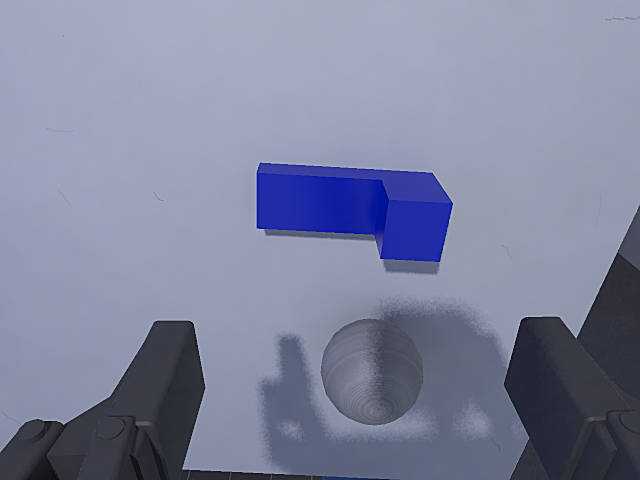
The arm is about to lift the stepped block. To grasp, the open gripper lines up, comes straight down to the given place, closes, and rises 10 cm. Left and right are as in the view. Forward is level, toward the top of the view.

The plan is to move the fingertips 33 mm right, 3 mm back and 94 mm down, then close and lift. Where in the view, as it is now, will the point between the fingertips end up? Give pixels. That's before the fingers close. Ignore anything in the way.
[409, 217]

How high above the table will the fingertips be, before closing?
20 mm

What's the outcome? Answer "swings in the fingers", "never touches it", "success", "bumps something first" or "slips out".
success
